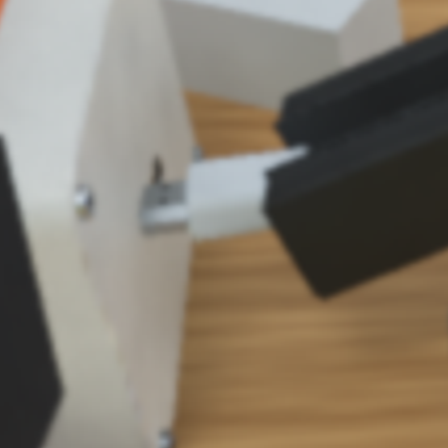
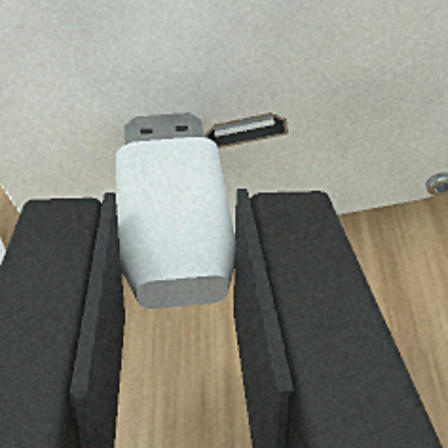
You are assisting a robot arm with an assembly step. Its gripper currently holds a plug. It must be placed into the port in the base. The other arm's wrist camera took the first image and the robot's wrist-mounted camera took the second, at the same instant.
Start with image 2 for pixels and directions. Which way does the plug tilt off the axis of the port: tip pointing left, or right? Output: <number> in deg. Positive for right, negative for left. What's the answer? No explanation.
-3

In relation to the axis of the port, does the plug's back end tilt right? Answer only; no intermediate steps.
Yes

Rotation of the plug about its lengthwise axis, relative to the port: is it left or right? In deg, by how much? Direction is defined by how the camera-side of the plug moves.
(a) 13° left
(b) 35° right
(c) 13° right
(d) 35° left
c

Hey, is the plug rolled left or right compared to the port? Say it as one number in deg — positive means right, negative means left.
13

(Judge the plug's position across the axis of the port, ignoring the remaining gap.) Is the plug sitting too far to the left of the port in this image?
Yes

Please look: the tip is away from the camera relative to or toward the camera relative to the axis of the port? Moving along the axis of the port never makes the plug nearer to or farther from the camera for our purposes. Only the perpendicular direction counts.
Toward

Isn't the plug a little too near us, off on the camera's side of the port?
Yes
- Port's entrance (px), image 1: [155, 183]
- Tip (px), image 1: [143, 208]
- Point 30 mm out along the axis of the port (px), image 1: [306, 168]
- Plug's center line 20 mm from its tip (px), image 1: [250, 193]
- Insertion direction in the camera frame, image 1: [-0.99, 0.10, -0.04]
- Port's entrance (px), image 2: [244, 130]
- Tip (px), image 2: [162, 123]
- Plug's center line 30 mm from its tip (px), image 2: [178, 257]
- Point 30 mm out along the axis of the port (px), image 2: [267, 264]
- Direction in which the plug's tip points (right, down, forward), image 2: [-0.09, -0.75, 0.66]
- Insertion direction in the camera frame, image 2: [-0.05, -0.75, 0.65]
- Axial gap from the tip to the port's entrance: 0.5 mm
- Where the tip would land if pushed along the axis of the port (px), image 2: [162, 121]
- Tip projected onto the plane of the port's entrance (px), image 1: [141, 208]
